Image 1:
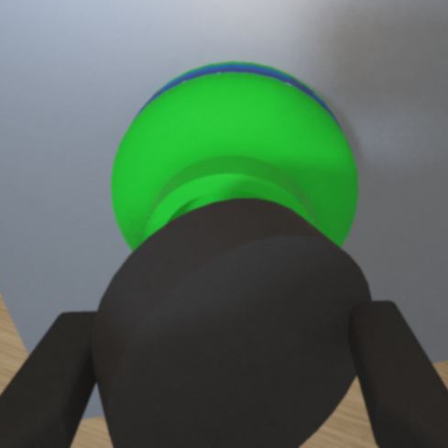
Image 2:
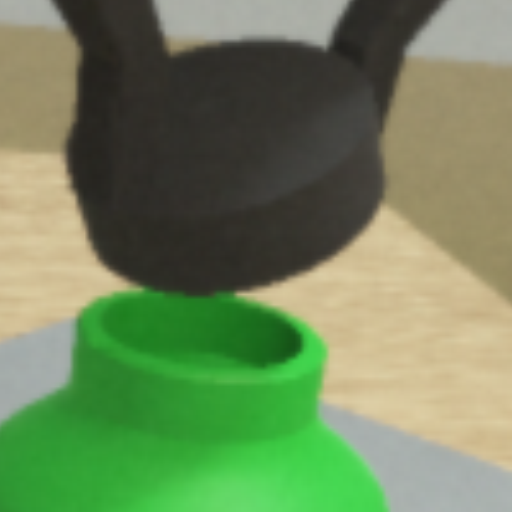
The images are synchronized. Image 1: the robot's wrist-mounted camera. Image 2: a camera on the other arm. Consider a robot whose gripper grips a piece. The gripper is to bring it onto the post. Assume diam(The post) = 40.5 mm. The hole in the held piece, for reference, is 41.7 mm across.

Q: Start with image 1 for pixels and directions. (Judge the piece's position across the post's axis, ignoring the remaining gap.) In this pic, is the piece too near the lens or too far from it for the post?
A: Too near
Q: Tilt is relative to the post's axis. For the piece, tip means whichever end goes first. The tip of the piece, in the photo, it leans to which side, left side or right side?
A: left
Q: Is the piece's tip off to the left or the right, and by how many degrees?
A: The left, 26.3°
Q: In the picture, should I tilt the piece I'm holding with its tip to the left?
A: No
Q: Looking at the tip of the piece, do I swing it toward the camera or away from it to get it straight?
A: Toward
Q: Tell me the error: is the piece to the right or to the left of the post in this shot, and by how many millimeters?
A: To the left, 1.1 millimeters
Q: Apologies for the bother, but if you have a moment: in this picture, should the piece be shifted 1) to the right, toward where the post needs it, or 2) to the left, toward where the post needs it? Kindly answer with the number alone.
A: 1
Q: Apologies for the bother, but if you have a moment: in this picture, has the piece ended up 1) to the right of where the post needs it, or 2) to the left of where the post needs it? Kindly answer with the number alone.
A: 2
